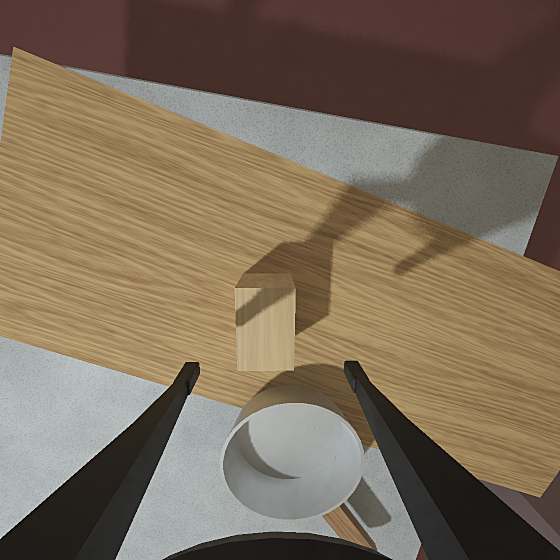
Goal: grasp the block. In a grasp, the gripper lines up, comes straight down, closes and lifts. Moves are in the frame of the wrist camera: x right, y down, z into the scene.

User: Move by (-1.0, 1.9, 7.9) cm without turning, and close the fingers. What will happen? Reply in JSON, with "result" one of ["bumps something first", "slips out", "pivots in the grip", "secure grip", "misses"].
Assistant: {"result": "misses"}
